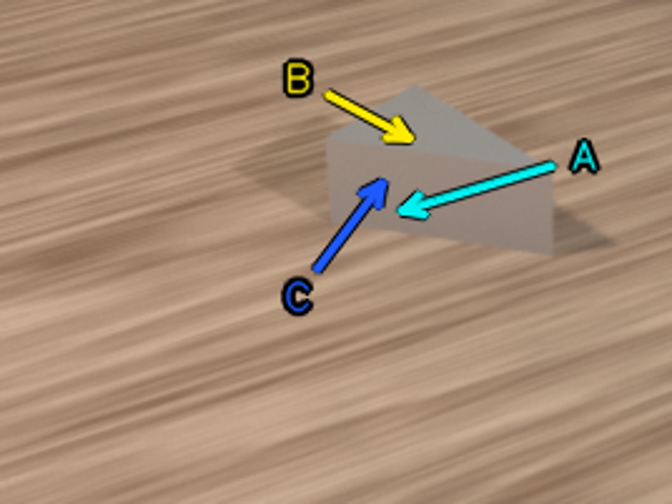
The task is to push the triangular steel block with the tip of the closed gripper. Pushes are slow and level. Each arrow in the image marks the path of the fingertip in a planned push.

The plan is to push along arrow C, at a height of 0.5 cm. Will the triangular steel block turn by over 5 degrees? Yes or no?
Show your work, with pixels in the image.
The push goes from (317, 268) to (382, 183).
In the image, it goes mostly up.
The center of mass is at (431, 171). Projected to the push's height, it's at (432, 199).
The push's line passes left of the center of mass.
Pushing up, left of the center of mass, turns it clockwise.
Answer: Yes
